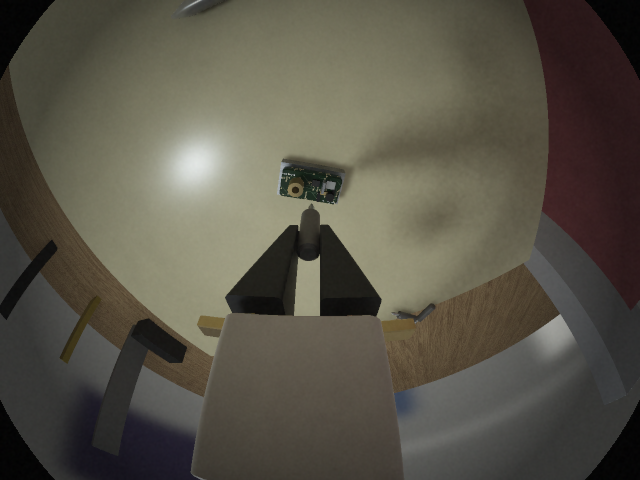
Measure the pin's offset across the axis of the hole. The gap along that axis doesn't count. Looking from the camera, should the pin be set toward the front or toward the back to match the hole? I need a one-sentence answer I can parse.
It should be set toward the front.

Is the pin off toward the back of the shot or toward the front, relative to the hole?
Toward the back

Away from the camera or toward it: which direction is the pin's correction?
Toward the camera.

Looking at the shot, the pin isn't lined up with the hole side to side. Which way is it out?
Right

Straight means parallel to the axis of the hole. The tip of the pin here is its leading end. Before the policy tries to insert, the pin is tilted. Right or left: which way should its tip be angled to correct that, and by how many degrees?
Left, 2 degrees

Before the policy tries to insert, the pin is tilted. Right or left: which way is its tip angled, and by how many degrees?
Right, 2 degrees

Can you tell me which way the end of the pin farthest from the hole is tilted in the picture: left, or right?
Left
